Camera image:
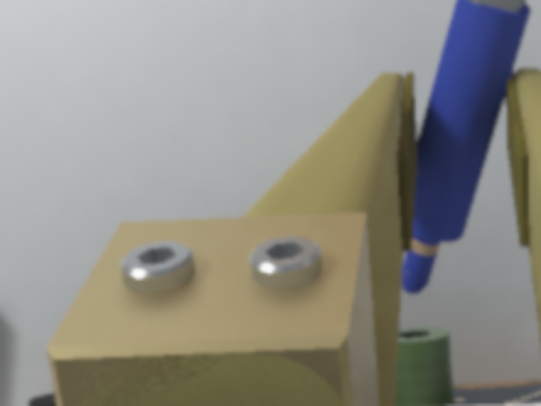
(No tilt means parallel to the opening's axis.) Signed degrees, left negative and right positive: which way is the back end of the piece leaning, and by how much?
+17°
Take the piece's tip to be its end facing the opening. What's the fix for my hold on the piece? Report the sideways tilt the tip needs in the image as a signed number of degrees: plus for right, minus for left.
17°
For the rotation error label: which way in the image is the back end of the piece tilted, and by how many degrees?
Right, 17°
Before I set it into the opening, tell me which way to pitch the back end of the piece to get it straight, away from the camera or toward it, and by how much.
Away from the camera by 23°
